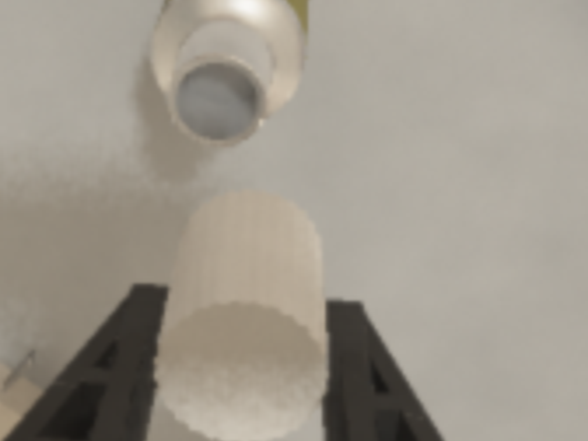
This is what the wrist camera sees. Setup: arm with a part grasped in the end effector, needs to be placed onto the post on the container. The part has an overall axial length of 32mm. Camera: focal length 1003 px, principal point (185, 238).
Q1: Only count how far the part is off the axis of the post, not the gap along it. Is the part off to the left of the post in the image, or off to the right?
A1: It's off to the right.
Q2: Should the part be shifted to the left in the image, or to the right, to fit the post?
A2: It should be shifted to the left.
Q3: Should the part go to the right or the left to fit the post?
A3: It should go to the left.
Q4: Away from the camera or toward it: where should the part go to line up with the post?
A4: Toward it
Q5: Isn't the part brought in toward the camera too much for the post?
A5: No
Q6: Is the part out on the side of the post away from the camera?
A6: Yes
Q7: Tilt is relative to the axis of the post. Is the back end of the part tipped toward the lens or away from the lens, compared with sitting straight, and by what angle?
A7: Toward the lens, 4°
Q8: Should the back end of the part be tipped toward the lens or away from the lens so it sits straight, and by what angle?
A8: Away from the lens, 4°
